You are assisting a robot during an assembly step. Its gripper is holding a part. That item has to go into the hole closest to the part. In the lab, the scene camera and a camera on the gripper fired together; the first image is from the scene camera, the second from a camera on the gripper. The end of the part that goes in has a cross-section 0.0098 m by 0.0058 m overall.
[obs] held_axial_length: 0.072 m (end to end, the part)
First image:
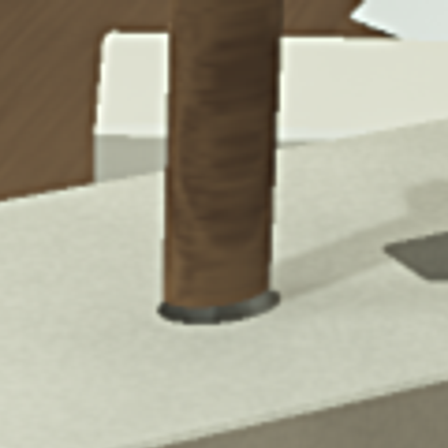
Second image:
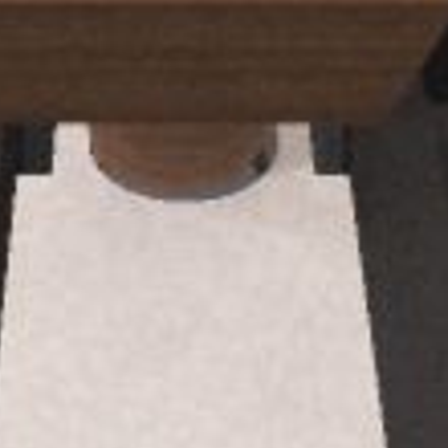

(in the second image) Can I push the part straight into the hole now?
Yes. It's lined up and straight, so slide it straight in.
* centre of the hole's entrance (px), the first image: (219, 304)
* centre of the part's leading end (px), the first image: (216, 290)
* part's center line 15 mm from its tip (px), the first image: (223, 115)
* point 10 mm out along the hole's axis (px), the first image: (223, 190)
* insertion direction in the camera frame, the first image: [-0.02, 0.81, 0.58]
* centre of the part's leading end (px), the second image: (175, 141)
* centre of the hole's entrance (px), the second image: (184, 140)
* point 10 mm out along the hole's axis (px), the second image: (185, 113)
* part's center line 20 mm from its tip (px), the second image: (178, 81)
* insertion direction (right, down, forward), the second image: [0.00, 0.27, 0.96]
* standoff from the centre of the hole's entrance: 0.001 m
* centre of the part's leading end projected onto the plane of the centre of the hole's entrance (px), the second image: (175, 145)
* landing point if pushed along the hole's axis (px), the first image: (215, 306)
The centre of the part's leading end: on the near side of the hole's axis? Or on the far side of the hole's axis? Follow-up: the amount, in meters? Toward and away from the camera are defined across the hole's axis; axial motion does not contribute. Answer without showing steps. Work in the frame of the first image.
0.000 m
